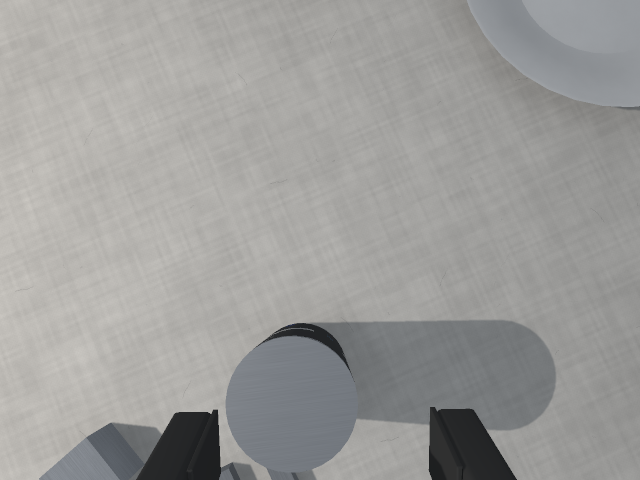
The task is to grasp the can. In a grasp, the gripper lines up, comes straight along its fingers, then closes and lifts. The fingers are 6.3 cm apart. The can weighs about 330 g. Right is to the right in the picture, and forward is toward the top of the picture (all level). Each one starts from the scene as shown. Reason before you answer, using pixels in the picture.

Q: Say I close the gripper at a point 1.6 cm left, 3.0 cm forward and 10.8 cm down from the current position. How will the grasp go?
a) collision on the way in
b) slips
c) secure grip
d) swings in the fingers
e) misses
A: Open fingertips: (232, 322) and (353, 320)
Their height above the table: 11.5 cm
Way in: clear.
The fingers overlap it by 1.0 cm from their tips.
They meet a corner or a slope.
That's too steep for friction to hold.
Answer: b

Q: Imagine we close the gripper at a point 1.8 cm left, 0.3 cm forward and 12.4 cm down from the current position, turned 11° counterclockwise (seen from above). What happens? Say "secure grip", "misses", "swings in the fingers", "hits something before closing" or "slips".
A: Open fingertips: (233, 380) and (346, 356)
Their height above the table: 9.9 cm
Way in: a finger hits the can at (230, 421).
Answer: hits something before closing
